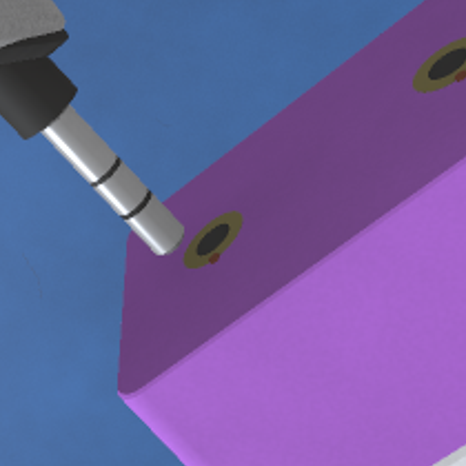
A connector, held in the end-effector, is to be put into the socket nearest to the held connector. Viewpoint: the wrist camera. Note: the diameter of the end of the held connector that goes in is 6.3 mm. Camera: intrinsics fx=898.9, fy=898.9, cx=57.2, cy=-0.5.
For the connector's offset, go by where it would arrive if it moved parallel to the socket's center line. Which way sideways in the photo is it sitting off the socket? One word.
left
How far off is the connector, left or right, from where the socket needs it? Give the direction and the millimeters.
5 mm left
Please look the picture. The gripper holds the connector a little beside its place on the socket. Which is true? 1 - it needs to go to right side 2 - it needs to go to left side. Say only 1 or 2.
1
